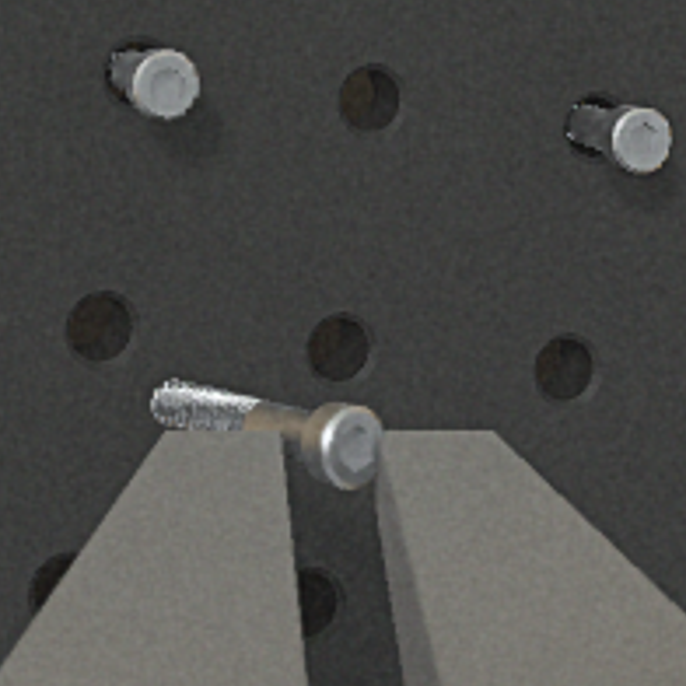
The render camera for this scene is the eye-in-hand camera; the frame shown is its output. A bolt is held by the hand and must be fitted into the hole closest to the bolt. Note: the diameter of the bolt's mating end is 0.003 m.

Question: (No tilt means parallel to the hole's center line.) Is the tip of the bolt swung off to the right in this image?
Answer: No.
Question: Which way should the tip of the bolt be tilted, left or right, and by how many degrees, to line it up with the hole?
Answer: Right, 16.5 degrees
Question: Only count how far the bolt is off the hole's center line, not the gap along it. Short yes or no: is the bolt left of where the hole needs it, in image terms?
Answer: No
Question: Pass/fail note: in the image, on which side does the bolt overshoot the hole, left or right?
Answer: Right
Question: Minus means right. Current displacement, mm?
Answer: -1 mm
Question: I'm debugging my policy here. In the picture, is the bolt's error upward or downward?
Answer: Downward
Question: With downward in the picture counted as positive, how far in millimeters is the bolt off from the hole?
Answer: +2 mm
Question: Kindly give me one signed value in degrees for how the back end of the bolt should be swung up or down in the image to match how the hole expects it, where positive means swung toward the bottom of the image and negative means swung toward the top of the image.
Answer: +4.1°
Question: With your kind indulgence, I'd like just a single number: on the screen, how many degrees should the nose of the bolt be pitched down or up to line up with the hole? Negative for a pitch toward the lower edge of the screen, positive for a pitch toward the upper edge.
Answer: +4.1°
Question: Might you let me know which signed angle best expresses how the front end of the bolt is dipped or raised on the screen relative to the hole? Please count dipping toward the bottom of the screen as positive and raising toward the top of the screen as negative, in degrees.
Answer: +4.1°
